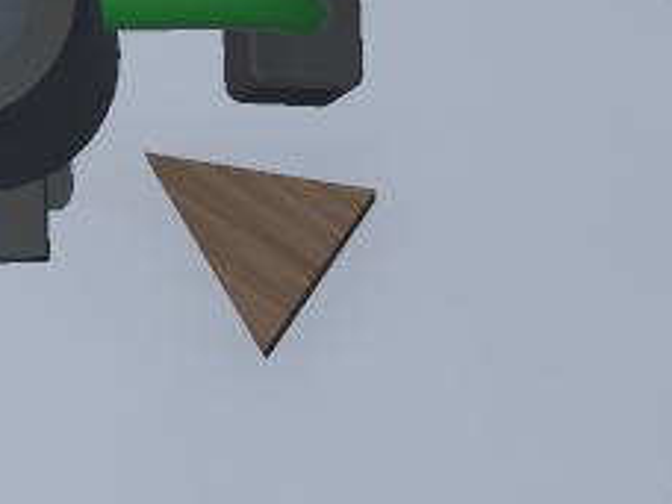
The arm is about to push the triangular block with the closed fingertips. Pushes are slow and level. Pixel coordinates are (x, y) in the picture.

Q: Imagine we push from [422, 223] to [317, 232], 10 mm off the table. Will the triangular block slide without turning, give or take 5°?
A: No
